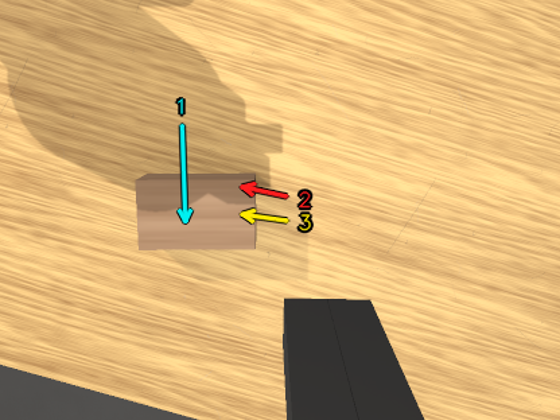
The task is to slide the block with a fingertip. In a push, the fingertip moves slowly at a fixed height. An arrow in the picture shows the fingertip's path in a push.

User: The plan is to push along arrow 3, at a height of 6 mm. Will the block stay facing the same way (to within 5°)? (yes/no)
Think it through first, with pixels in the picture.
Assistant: The push goes from (286, 220) to (242, 214).
In the picture, it goes mostly left.
The center of mass is at (199, 210).
The push's line passes through the center of mass.
Pushing left, through the center of mass, slides it with almost no turn.
Answer: yes
